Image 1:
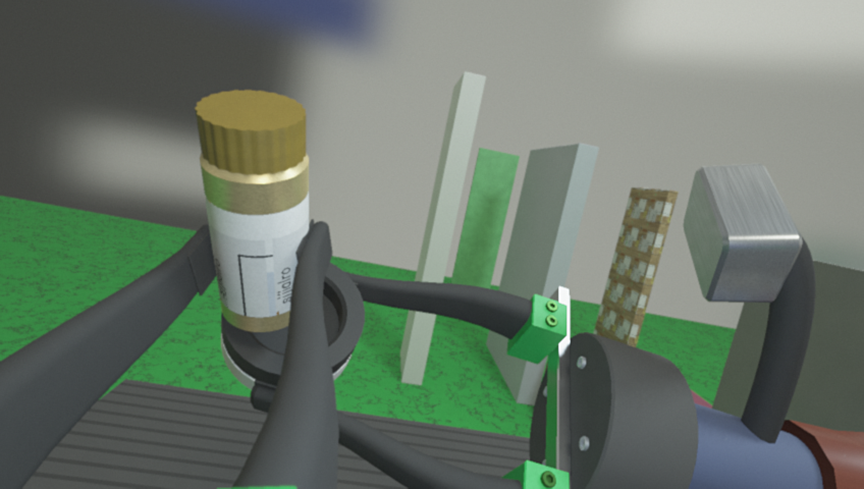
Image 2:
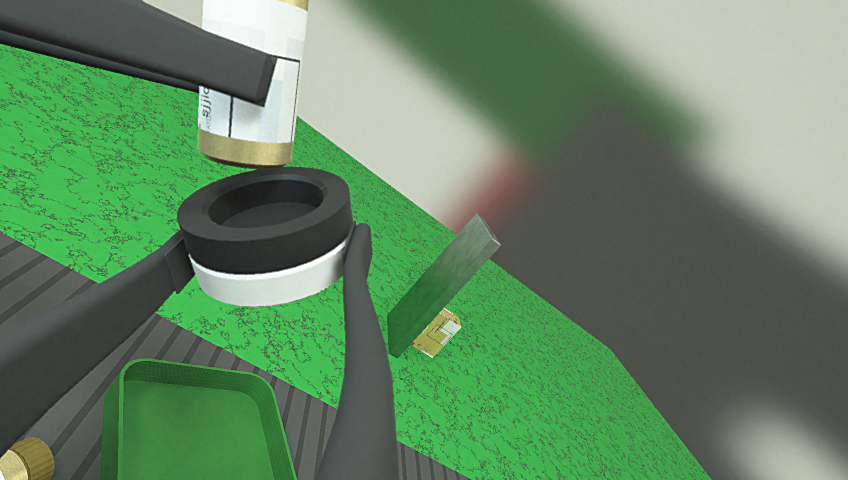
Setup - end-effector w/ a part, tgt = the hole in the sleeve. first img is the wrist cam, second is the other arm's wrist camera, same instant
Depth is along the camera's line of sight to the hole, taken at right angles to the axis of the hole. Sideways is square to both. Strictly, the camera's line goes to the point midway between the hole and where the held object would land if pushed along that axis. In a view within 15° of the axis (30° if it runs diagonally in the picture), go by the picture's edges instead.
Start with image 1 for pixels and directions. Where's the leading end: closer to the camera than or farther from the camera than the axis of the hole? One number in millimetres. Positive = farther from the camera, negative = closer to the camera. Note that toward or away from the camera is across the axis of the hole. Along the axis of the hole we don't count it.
-5.7
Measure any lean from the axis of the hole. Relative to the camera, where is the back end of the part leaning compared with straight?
Away from the camera
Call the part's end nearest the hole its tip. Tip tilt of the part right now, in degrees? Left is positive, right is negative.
-9.6°
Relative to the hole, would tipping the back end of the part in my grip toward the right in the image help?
Yes
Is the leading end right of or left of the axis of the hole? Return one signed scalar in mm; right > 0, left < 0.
-10.7
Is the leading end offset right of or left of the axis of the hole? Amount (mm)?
Left, 10.7 mm
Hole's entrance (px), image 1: (296, 309)
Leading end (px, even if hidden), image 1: (266, 305)
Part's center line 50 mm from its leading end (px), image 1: (257, 179)
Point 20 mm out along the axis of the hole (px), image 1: (304, 280)
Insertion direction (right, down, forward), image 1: [-0.34, 0.59, 0.74]
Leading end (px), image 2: (245, 159)
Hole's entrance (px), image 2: (266, 198)
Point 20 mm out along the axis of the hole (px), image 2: (253, 136)
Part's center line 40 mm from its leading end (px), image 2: (255, 26)
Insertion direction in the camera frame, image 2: [0.02, 0.86, 0.52]
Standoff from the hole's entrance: 9.3 mm
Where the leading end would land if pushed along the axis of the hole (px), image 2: (251, 186)
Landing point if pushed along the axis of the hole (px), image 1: (264, 318)
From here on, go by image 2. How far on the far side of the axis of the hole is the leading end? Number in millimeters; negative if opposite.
11.6
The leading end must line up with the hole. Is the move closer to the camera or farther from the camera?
Closer
